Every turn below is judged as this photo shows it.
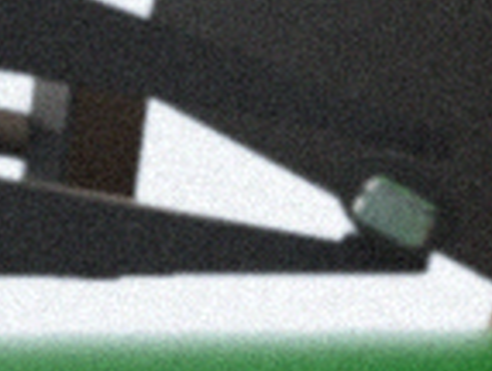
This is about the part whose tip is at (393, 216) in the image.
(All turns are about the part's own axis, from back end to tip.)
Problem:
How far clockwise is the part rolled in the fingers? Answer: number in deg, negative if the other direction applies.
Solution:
19
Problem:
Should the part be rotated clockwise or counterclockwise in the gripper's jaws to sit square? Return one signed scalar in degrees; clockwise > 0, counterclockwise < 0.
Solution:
-19
